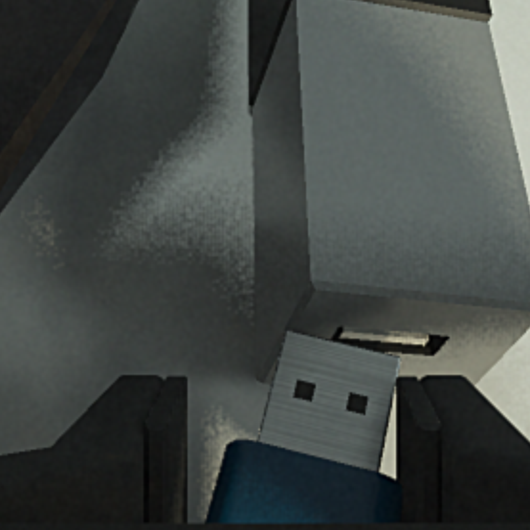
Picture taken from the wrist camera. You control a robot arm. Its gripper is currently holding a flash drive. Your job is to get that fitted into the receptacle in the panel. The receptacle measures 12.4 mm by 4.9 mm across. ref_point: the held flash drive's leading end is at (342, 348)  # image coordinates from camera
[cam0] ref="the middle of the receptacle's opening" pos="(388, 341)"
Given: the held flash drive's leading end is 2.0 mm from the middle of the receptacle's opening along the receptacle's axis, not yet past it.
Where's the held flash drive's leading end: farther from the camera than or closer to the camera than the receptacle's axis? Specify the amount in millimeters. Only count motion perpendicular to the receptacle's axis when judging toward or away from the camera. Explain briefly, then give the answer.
Leading end at (342, 348), receptacle at (388, 341)
Gap along the axis ≈ 2.0 mm
Pushed straight in, it lands at (341, 331)
Its miss has a component of 13.7 px closer to the camera
Scale that way ≈ 4.31 px/mm
Offset = 13.7 / 4.31 = 3.2 mm
Answer: 3.2 mm closer

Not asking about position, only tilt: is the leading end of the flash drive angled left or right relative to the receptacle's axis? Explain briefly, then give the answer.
Leading end at (342, 348)
10 mm back along its center line: (320, 446)
If it were straight, that would be at (349, 444)
The difference has a component of 29.4 px left
At about 10.31 px/mm, that's 29.4 / 10.31 = 2.9 mm
Its back end leans asin(2.9 / 10) = 17° that way, so its leading end points right
Answer: right

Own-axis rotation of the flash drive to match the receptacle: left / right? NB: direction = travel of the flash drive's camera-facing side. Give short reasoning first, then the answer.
Across its leading end, its midline runs from (285, 335) to (400, 362)
Matched to the receptacle, that would run from (287, 331) to (397, 366)
So it's rolled about 15° left
Answer: right

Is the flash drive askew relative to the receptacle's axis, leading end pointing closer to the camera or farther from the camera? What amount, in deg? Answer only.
7° closer

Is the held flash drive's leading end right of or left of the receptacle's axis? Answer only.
left

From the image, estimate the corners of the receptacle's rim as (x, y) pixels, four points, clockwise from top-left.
(338, 325), (451, 336), (434, 356), (325, 346)

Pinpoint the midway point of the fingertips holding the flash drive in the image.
(291, 486)

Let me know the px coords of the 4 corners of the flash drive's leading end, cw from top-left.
(285, 328), (402, 355), (398, 369), (286, 342)

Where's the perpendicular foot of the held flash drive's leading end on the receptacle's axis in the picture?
(389, 358)

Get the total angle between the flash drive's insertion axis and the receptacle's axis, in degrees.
18
